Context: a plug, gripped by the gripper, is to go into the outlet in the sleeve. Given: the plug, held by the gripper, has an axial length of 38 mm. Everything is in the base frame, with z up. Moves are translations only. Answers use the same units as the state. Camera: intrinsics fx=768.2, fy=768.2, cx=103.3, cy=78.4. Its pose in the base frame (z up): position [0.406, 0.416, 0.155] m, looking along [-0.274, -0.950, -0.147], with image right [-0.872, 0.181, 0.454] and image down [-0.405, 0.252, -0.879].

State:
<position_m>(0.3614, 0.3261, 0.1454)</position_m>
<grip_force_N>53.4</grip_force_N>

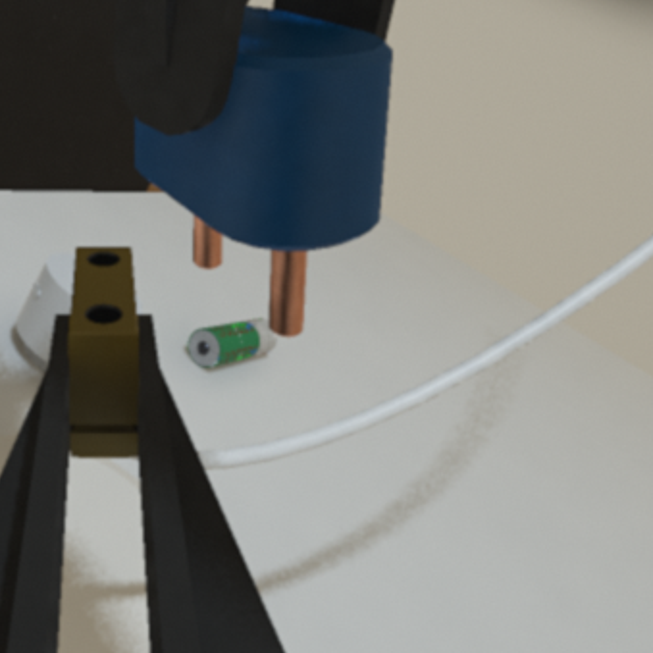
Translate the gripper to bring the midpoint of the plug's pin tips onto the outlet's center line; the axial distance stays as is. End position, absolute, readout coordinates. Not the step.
(0.3740, 0.2983, 0.1383)
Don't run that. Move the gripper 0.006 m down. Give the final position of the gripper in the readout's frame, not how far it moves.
(0.3614, 0.3261, 0.1394)
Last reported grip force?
53.4 N
